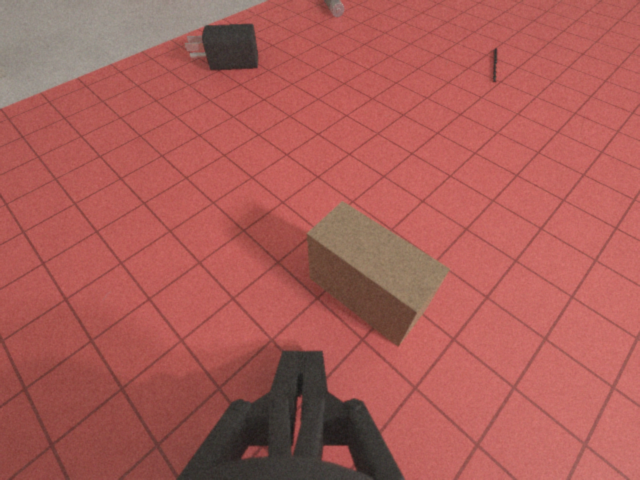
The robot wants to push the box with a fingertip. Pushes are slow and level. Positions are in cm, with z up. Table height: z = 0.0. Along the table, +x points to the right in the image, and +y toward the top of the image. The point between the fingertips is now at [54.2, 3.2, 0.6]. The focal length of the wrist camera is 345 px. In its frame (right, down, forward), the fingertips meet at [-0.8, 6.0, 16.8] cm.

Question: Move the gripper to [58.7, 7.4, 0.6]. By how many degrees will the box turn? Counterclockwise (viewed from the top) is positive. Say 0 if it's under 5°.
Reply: 41

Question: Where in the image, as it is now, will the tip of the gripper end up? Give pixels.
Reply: [386, 284]
